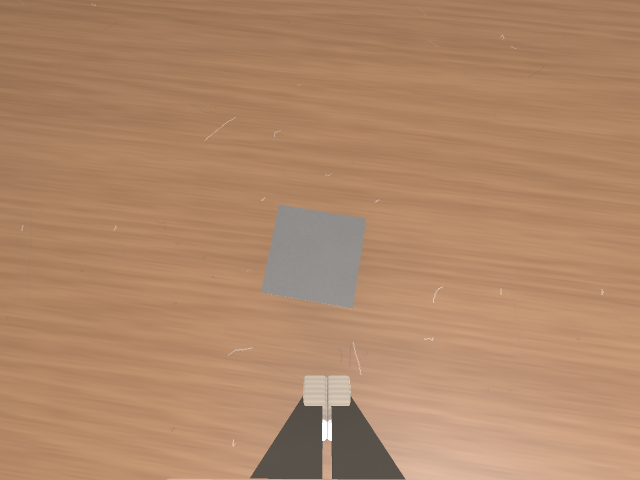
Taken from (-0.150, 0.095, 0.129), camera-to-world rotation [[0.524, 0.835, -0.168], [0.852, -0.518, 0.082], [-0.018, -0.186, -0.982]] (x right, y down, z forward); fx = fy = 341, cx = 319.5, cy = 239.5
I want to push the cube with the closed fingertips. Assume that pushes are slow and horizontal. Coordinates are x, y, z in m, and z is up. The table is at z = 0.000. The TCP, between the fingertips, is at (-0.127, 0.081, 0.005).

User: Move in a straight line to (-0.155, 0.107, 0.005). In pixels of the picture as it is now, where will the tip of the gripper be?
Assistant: (347, 275)

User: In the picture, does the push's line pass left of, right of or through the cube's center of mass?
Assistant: Right of it

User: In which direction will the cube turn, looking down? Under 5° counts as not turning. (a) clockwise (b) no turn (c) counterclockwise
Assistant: c
